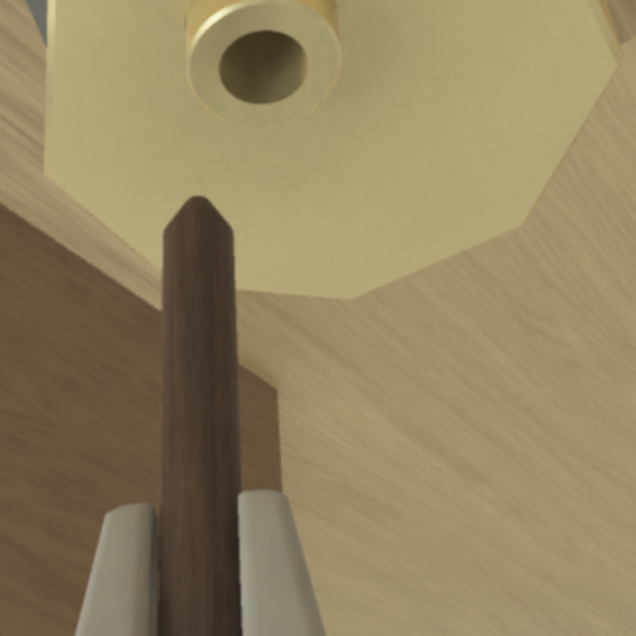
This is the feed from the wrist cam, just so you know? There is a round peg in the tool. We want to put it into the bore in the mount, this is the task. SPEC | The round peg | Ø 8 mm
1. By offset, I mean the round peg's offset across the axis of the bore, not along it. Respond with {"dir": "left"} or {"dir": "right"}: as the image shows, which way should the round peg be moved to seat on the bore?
{"dir": "right"}

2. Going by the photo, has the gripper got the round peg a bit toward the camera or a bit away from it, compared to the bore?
A bit away from the camera, 8.1 mm.

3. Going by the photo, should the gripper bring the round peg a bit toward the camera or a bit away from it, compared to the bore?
A bit toward the camera, 8.1 mm.

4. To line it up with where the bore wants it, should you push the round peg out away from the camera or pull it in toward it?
Pull in
